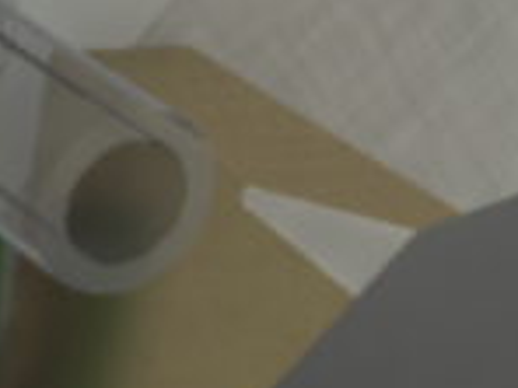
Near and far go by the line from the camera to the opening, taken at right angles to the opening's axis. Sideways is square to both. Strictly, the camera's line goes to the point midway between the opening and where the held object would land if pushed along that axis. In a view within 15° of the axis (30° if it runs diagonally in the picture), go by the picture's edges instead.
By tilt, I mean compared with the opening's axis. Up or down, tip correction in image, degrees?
Up 2°
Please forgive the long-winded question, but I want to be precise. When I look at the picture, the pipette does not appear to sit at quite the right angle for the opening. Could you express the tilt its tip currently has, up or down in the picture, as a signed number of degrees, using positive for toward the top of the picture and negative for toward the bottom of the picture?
-2°
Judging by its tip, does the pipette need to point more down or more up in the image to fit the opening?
up
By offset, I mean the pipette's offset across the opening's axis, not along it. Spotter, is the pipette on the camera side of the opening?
No
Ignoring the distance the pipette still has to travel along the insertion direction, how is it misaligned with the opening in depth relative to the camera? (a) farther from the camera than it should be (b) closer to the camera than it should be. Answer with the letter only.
a
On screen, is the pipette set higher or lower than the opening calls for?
higher
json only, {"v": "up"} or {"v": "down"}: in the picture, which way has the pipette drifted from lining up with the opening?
{"v": "up"}
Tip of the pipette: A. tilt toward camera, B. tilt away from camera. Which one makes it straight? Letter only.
A
